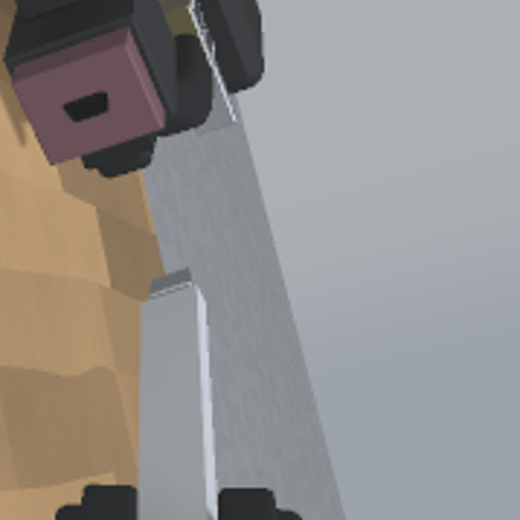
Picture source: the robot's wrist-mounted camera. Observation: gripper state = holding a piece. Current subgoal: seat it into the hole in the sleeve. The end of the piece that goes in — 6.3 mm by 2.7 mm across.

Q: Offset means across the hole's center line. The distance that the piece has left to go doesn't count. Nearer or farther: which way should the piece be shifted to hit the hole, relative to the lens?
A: Nearer
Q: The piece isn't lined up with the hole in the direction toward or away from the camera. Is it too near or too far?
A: Too far
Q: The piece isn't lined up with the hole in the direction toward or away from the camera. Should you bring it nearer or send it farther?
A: Nearer
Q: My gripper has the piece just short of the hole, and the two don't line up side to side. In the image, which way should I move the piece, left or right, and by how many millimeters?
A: Left, 14.0 mm
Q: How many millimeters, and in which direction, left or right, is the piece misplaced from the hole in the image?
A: 14.0 mm, right
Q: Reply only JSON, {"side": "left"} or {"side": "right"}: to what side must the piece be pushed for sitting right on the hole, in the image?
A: {"side": "left"}
